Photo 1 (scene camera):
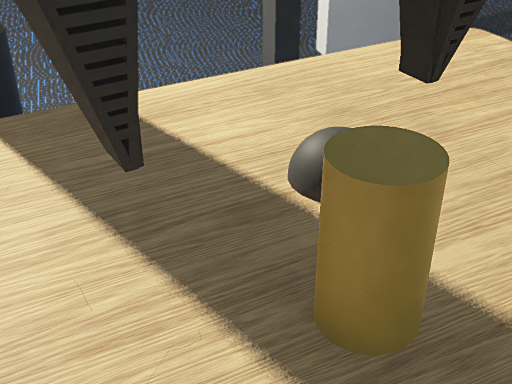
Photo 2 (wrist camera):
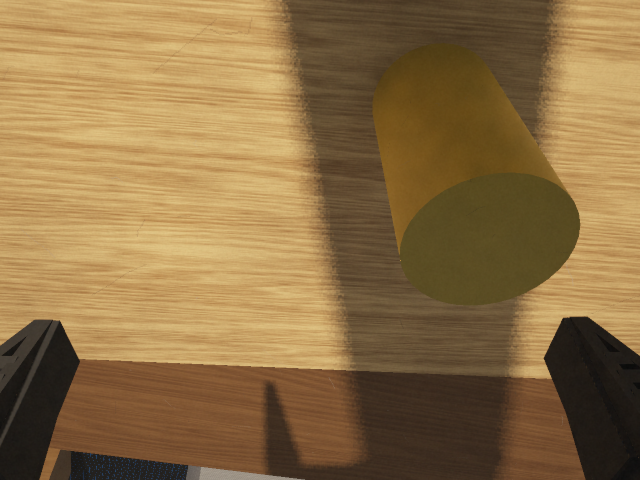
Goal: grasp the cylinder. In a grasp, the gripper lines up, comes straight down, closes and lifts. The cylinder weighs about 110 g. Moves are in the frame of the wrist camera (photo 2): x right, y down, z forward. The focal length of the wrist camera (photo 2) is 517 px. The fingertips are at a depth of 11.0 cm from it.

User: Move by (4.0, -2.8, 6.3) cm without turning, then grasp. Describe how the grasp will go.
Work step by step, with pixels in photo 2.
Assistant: Open fingertips: (282, 219) and (586, 218)
Their height above the table: 4.1 cm
Way in: clear.
The fingers overlap it by 3.8 cm from their tips.
Width at the pads: 3.8 cm
Once gripped, the pads press on it about 20° from head-on.
Weight: about 110 g
Center of mass: (455, 162), 1.9 cm horizontally from the middle of where it's gripped
The pads can hold that.
Answer: It's held firmly, and lifts cleanly.
